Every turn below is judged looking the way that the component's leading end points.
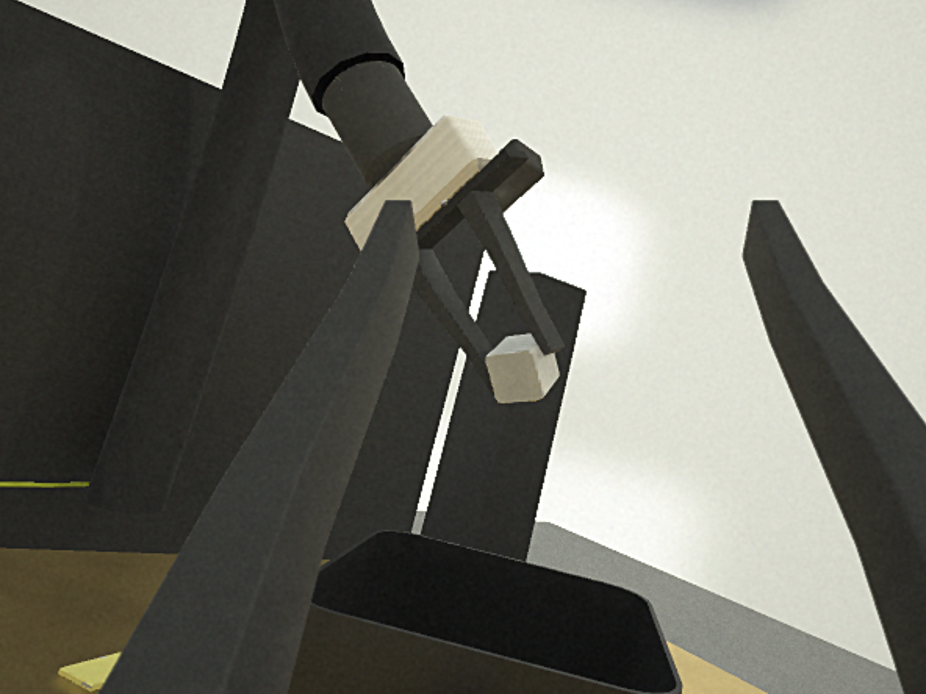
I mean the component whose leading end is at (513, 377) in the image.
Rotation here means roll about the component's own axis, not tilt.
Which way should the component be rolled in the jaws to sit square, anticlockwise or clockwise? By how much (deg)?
Clockwise, 28°
